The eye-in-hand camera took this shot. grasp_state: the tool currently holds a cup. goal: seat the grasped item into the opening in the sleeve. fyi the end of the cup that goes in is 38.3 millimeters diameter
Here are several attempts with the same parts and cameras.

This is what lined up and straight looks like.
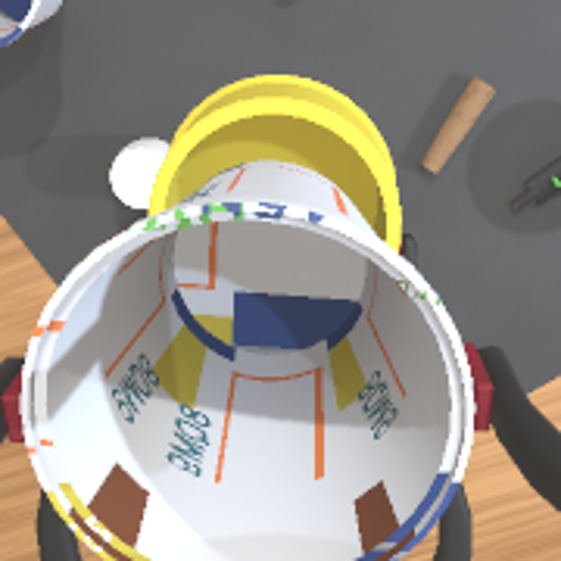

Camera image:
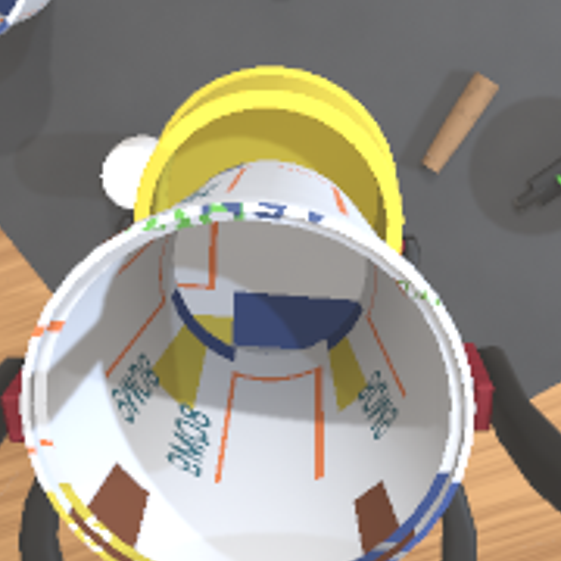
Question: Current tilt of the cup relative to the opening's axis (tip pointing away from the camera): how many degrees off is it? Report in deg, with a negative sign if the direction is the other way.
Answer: 0
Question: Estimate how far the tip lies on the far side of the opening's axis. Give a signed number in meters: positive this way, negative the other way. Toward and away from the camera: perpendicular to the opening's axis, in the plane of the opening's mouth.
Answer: 0.0026
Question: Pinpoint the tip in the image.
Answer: (270, 263)
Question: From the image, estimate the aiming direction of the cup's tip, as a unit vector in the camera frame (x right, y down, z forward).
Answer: [-0.01, -0.42, 0.91]
